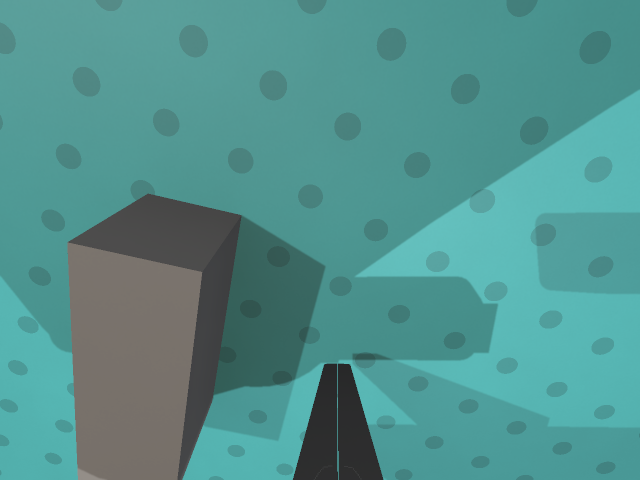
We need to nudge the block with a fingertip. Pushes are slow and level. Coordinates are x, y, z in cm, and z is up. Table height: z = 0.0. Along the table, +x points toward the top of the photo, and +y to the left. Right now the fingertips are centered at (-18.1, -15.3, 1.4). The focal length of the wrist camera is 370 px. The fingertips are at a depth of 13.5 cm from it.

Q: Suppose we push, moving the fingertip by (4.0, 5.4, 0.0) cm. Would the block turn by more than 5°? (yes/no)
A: yes
